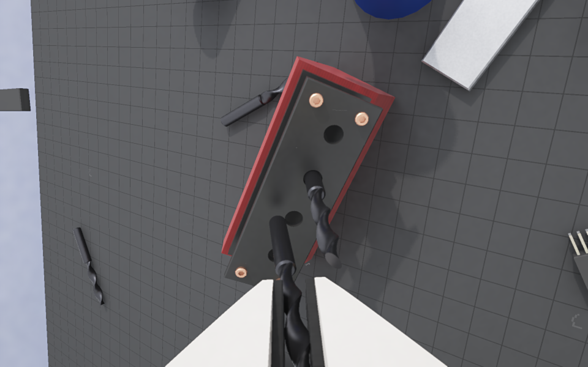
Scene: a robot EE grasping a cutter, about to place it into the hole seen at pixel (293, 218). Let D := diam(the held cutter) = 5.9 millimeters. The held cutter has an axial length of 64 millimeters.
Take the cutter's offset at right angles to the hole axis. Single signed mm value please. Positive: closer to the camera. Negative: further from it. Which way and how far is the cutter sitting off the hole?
4
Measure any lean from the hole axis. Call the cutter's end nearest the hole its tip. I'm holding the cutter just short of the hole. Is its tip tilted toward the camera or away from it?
Away from the camera.
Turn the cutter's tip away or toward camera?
toward
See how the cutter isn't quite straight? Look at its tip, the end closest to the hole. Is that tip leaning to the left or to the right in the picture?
Left
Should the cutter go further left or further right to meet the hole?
right
